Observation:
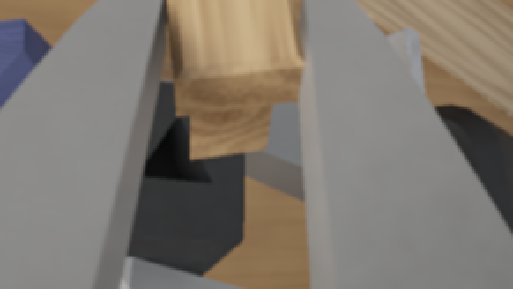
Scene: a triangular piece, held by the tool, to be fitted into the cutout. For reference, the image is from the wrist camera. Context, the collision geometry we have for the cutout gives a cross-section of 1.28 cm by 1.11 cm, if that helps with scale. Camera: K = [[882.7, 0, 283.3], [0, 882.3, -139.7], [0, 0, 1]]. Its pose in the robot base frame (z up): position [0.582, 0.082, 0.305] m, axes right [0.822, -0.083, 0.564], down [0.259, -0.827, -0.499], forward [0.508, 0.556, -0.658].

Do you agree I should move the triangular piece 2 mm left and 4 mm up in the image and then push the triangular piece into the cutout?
Not yet. Swing the triangular piece's back end 15° right, pivoting on its tip. Twist it 8° clockwise, as seen from its back end. Then make that move, and push it straight in.
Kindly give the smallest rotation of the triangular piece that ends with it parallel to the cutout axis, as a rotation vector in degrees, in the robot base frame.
[4, 15, 0]
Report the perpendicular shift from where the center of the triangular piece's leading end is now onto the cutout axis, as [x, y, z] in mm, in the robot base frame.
[-1.5, 4.1, -0.5]
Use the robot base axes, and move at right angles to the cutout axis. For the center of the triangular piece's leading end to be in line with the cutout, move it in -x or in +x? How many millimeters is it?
-x, 1 mm
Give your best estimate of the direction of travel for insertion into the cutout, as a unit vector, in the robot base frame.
[0.26, -0.04, -0.97]
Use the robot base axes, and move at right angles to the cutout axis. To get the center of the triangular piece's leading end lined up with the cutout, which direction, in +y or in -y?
+y
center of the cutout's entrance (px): (176, 157)
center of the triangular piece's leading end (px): (226, 133)
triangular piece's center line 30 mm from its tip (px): (232, 30)
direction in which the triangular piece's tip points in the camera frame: [-0.08, 0.64, 0.77]
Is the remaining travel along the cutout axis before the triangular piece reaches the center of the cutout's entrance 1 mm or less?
no
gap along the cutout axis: 23 mm
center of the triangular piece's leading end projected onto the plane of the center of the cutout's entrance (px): (186, 182)
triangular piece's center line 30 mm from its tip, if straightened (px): (298, 44)
